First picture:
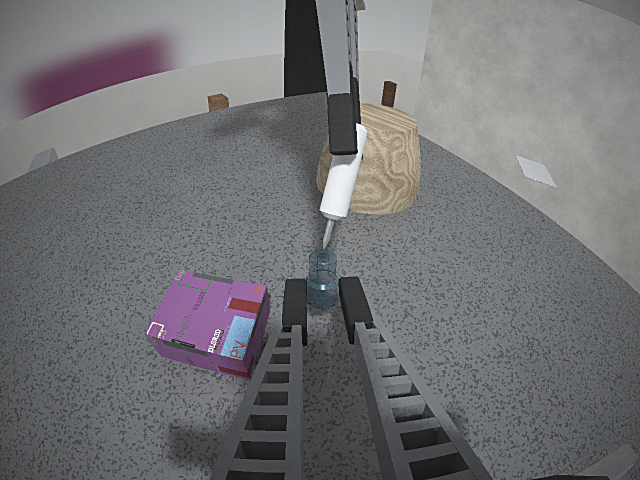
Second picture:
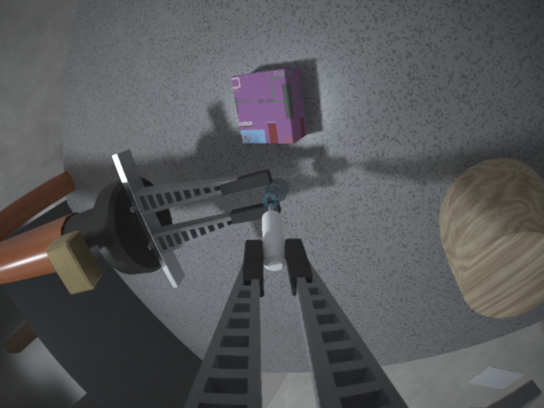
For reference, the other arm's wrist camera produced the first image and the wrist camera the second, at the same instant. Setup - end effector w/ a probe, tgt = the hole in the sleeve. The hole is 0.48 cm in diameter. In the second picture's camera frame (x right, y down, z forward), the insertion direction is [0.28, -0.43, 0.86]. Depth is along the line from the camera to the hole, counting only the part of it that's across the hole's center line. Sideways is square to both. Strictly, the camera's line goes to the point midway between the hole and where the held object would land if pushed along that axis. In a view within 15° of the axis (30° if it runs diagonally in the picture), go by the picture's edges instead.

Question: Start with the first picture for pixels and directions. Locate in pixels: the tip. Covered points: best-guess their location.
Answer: (323, 249)

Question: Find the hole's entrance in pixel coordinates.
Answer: (323, 255)

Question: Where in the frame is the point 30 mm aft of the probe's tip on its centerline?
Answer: (341, 178)

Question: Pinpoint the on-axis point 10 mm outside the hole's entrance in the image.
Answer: (323, 234)

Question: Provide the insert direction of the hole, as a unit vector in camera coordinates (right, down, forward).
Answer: [-0.01, 0.88, 0.48]

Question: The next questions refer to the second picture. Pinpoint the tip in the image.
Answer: (270, 202)

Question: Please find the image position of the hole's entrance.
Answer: (270, 200)

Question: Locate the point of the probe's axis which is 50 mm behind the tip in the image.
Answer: (274, 262)

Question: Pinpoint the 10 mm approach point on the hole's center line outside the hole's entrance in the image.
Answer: (265, 207)

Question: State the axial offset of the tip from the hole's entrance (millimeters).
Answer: 2 mm

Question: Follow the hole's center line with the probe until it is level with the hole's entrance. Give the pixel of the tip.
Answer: (271, 201)

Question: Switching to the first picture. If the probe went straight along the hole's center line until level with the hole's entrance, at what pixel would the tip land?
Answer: (323, 254)

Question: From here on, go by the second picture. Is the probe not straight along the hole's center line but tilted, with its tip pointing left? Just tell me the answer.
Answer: Yes

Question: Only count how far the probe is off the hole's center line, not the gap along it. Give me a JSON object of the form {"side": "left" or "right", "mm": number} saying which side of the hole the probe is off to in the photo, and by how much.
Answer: {"side": "right", "mm": 1}

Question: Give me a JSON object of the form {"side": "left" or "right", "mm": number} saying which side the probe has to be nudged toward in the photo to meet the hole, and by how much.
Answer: {"side": "left", "mm": 1}
